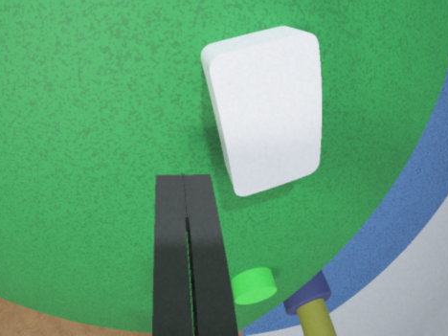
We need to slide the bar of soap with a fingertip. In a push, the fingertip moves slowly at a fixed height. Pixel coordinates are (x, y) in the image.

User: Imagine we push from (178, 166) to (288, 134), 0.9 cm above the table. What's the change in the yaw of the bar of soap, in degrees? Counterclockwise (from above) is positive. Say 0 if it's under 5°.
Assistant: 49
